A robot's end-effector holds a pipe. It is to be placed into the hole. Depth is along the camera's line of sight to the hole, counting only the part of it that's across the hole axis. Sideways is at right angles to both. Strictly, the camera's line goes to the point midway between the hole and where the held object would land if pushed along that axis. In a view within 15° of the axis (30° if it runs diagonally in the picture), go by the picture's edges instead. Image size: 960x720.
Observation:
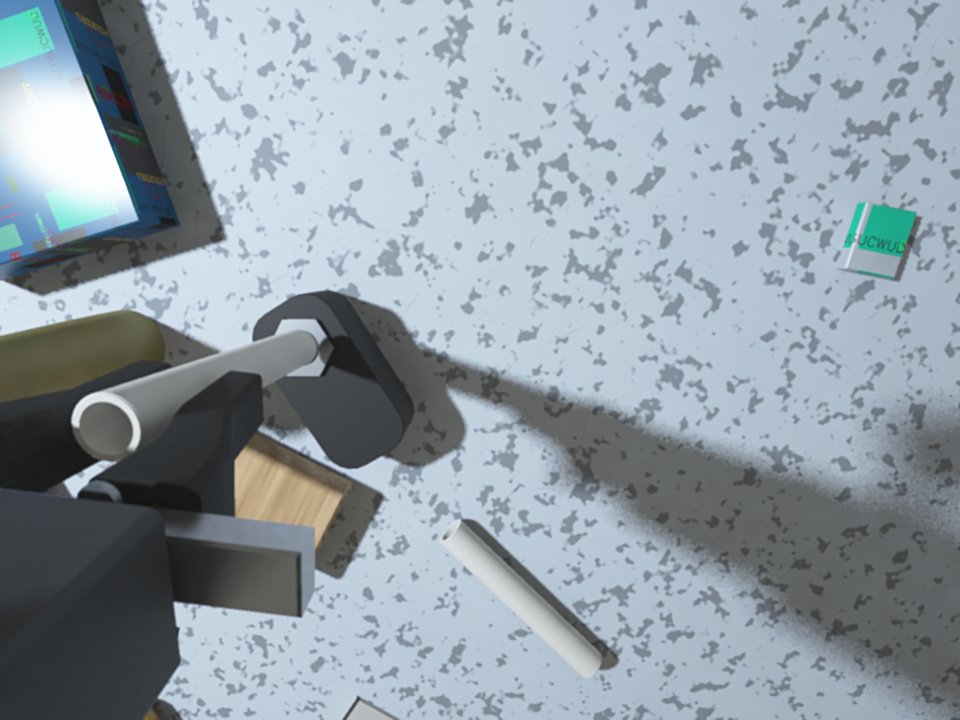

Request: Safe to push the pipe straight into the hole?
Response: Not yet. Shift the pipe 0.5 mm down in the image and 3.7 mm farther from the camera. Then push it straight in.

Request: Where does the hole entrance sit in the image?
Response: [301, 348]

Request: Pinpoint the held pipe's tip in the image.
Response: [298, 347]

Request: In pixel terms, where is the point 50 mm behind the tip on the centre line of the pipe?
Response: [220, 380]

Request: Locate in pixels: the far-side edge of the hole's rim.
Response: [285, 354]

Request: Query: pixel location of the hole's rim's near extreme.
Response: [317, 341]

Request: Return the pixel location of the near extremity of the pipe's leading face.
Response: [314, 340]

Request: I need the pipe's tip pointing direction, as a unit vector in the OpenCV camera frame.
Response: [0.03, -0.18, 0.98]

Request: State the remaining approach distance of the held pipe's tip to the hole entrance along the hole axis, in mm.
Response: 10.7 mm

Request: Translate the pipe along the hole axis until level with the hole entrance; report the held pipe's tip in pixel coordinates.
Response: [309, 342]
